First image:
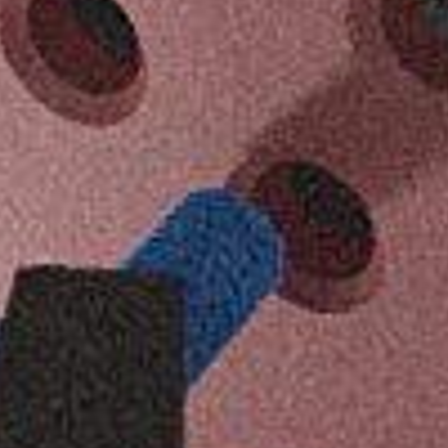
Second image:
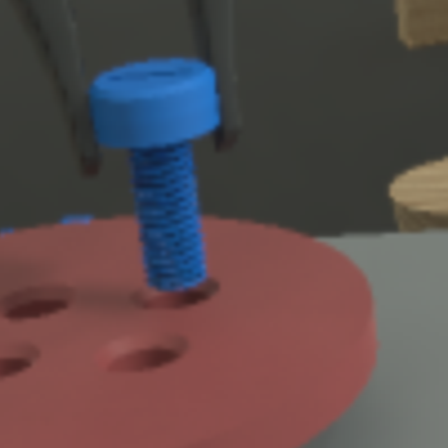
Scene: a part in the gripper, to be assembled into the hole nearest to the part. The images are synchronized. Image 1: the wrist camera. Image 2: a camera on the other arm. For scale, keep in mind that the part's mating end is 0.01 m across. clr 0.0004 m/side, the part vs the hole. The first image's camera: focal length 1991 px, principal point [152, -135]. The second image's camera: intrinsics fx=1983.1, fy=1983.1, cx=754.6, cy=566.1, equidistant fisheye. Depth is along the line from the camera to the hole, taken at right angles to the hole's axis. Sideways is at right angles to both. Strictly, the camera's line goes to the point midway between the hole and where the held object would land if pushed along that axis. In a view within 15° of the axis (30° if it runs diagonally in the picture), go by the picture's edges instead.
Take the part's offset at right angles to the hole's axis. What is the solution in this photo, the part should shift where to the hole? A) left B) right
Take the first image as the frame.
B
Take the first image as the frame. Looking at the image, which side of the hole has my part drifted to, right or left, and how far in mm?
Left, 3.7 mm
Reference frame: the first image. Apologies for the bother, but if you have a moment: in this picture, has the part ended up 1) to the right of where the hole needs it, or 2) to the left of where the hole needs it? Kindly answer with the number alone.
2
